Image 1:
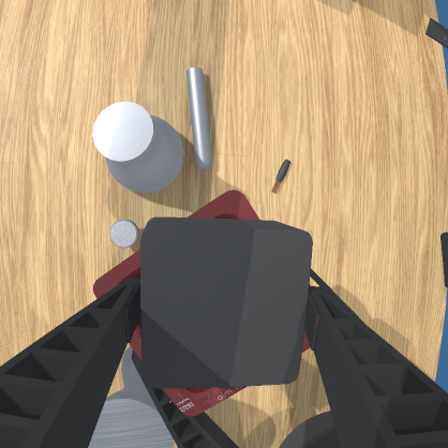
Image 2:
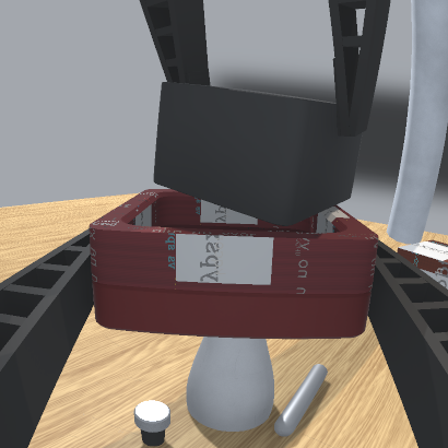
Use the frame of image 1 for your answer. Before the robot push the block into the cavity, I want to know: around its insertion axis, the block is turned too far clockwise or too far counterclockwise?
Too far clockwise
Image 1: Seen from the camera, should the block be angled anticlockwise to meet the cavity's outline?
Yes
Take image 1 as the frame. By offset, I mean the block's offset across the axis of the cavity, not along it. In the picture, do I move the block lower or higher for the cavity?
Move it lower in the picture.
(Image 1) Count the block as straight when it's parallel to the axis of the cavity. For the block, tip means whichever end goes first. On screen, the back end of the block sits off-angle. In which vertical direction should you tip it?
Up
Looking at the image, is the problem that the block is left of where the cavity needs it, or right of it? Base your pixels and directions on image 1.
It's right of it.
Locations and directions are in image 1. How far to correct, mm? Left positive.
1.3 mm
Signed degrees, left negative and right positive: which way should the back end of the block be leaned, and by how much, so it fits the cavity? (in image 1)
-8°
